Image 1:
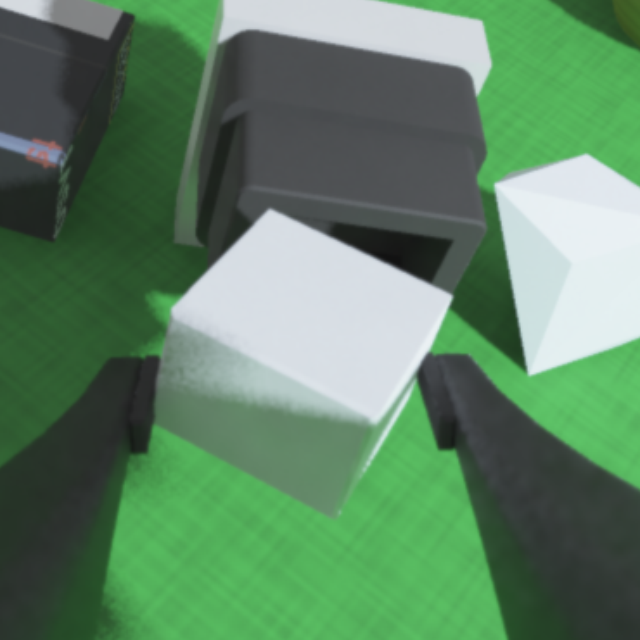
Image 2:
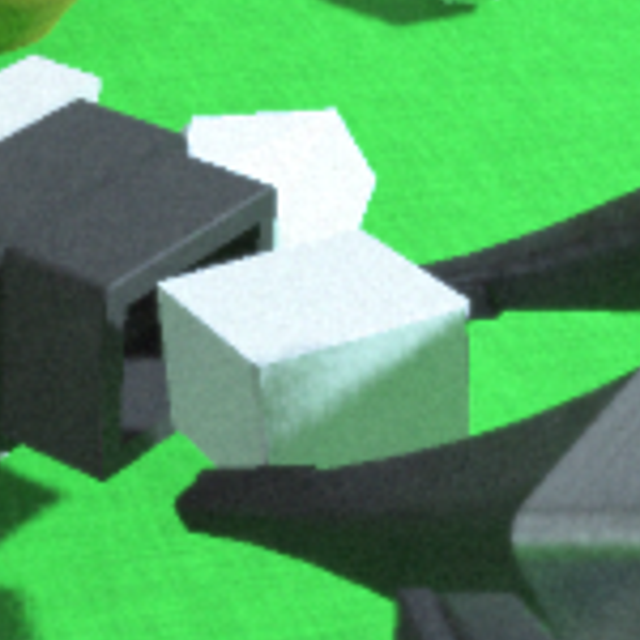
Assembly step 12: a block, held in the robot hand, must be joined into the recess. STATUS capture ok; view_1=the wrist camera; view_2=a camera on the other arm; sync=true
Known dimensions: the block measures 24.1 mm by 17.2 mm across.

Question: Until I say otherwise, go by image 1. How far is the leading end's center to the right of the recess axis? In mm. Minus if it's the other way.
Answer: -0.1
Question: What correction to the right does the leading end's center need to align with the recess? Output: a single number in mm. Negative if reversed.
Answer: 0.1
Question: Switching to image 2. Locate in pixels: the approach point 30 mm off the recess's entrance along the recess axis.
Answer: [414, 425]
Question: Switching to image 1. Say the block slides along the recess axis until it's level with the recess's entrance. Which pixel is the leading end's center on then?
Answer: [338, 238]
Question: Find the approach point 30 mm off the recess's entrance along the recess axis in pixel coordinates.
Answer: [353, 464]
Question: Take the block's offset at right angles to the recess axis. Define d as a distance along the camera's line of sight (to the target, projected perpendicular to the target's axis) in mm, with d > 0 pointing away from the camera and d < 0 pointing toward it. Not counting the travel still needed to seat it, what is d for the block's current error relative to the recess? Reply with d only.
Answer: -6.7
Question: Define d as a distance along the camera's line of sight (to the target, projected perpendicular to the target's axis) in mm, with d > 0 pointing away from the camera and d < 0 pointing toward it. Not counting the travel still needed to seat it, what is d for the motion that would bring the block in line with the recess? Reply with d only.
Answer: 6.7
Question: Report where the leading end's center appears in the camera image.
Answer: [342, 303]
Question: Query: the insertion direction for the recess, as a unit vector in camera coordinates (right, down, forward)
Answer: [-0.01, -0.78, 0.63]
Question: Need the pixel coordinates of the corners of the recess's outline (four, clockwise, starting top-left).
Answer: [262, 210], [454, 239], [409, 326], [234, 302]
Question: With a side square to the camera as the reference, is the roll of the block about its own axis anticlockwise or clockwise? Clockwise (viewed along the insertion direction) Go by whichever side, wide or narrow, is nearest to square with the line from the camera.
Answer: Anticlockwise
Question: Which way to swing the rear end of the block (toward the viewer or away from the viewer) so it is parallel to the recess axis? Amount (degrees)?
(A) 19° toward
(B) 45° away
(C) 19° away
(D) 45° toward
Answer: C
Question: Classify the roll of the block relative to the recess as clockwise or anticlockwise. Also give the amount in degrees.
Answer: Anticlockwise, 2°
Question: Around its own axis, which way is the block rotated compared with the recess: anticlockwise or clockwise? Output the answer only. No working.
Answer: Anticlockwise
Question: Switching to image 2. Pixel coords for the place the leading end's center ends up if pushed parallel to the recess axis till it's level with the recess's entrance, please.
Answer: [182, 292]
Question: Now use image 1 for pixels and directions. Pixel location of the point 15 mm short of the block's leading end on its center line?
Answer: [291, 370]
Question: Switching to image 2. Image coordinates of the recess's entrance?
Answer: [191, 333]
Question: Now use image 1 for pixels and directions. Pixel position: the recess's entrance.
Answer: [340, 272]
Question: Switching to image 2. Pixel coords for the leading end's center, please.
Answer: [262, 324]
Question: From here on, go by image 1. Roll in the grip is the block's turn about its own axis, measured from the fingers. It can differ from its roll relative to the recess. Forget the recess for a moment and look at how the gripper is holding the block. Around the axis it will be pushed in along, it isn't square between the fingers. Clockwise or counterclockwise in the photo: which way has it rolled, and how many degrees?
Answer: clockwise, 14 degrees
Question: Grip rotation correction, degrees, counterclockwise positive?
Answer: +14°
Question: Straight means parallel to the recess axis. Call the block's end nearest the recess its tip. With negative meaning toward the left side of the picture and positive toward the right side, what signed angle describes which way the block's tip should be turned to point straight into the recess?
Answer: -24°
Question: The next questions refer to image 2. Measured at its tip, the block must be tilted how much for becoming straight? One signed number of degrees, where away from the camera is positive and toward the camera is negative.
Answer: -29°
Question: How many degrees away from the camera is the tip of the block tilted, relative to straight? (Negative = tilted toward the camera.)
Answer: 29°
